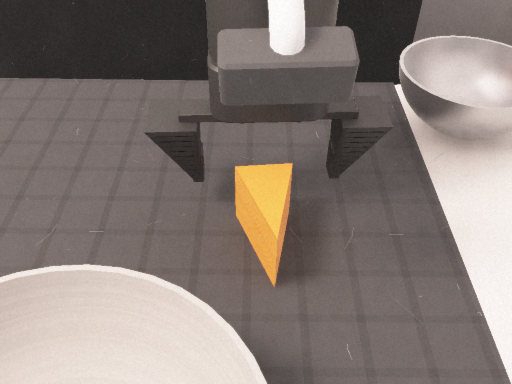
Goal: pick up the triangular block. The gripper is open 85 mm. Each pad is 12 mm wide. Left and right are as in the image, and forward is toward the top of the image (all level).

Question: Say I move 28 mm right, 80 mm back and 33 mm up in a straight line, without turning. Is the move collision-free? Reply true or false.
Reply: true
